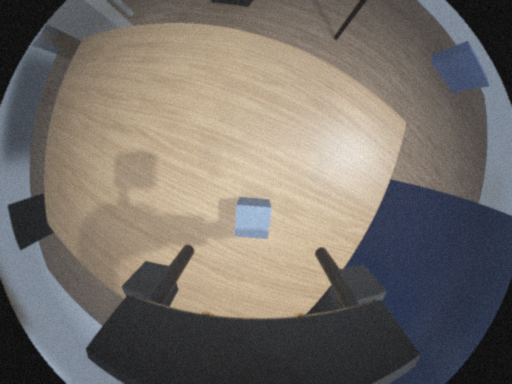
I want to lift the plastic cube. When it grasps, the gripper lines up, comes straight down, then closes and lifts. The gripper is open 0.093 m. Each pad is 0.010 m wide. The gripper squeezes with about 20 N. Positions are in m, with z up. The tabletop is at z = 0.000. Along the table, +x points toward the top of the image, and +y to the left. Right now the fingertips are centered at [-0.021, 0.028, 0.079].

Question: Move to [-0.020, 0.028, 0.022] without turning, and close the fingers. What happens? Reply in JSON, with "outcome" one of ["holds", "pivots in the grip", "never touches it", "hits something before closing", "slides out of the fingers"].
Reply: {"outcome": "holds"}

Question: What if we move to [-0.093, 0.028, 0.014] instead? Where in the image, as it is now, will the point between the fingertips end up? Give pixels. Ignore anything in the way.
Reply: [255, 272]

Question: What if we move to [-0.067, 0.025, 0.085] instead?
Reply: [258, 298]

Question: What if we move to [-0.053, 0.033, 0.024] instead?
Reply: [250, 250]

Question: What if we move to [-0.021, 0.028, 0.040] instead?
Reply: [255, 231]
